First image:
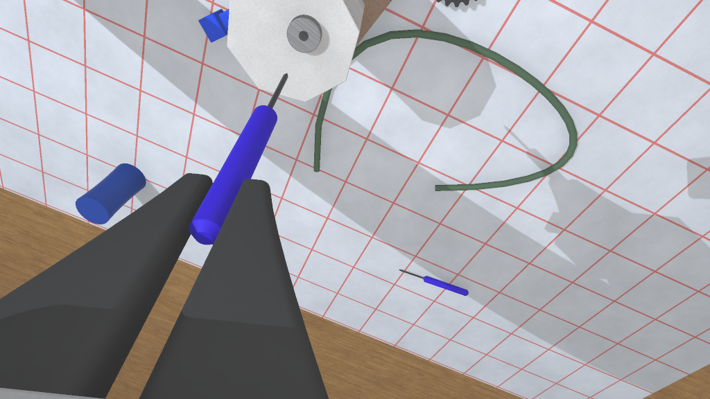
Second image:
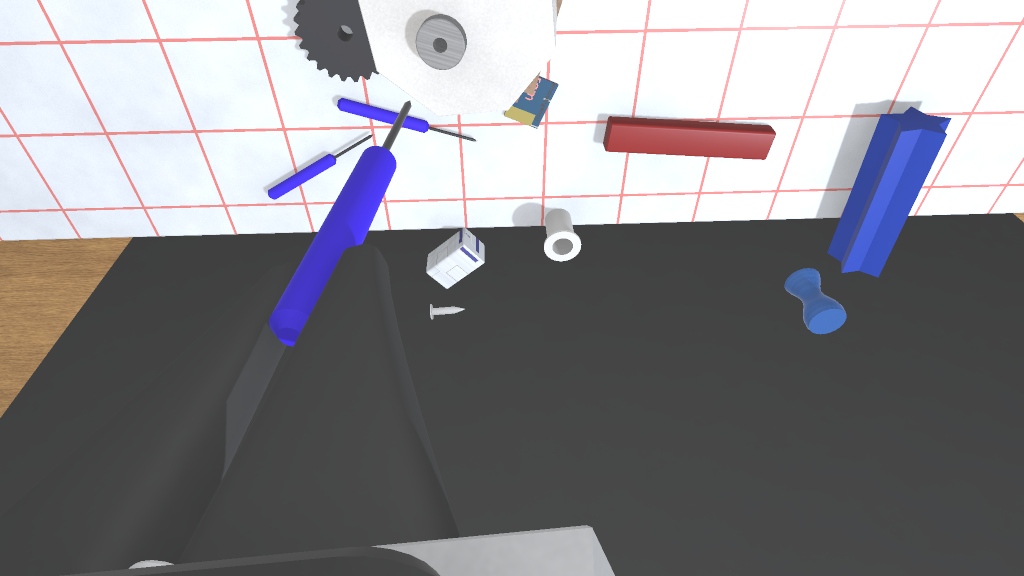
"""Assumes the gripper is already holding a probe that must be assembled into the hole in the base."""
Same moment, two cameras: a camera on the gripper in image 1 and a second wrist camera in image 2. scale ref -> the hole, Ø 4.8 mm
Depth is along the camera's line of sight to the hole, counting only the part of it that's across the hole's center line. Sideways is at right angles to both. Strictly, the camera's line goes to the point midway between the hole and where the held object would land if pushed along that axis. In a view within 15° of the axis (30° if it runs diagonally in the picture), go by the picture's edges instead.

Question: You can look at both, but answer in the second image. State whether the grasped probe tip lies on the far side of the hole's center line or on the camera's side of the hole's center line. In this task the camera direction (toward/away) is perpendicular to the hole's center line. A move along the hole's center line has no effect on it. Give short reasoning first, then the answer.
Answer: The second image: tip at x=409, y=101, hole at x=440, y=45
The first image: tip at x=287, y=73, hole at x=303, y=36
Let g be the gap along the axis, d the offset away from the second image's camera, and s the offset to the right in the second image
s ≈ -0.4 mm
In the second image it looks 16.3 mm out along the axis: 0.34 g + 0.94 d = 16.3
In the first image it looks 15.2 mm out along the axis: 0.35 g - 0.86 d - 0.36 s = 15.2
Solving: g = 45.3 mm, d = 0.9 mm
Answer: far side
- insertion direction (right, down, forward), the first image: [0.08, -0.65, 0.76]
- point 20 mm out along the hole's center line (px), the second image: x=429, y=66
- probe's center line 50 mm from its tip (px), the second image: x=361, y=196
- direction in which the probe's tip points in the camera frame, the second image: [0.07, -0.65, 0.76]
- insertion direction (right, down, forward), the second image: [0.08, -0.65, 0.76]
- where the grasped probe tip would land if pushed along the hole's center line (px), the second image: x=437, y=47
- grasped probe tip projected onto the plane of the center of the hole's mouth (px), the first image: x=305, y=35
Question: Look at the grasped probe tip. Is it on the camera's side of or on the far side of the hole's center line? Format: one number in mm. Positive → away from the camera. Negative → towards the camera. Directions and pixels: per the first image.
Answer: -0.7
